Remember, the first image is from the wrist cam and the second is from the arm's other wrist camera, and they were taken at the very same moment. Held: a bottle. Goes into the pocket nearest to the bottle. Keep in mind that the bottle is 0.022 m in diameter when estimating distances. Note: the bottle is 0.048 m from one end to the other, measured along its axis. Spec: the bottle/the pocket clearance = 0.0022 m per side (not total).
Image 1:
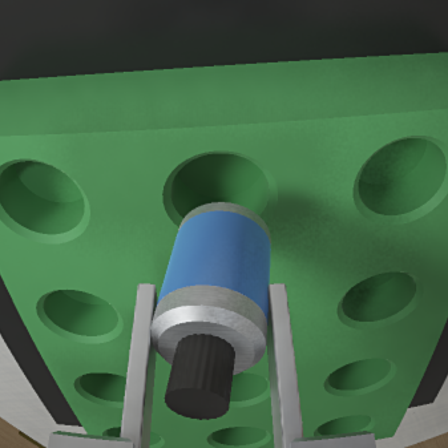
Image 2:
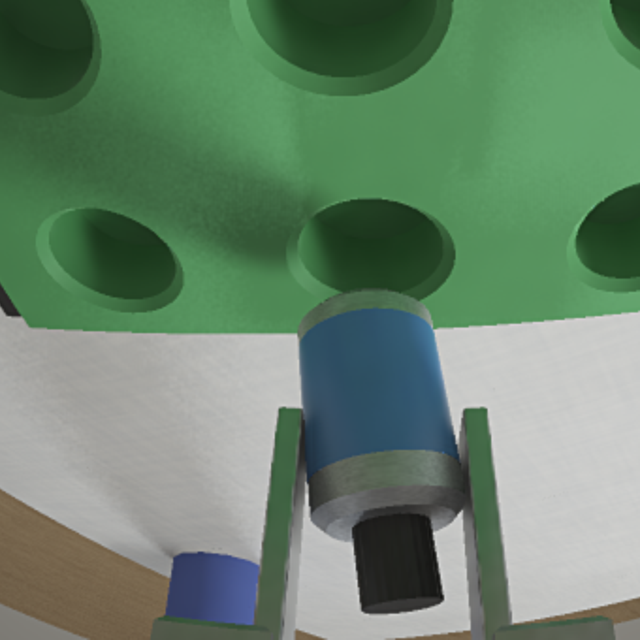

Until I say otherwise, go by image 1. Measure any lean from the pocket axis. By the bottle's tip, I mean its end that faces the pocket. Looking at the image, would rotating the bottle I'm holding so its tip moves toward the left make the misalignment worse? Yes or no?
No
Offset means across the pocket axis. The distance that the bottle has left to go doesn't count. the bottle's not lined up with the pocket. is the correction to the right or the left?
to the left
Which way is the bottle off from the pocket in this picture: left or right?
right
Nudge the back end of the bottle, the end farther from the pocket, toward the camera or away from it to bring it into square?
Away from it
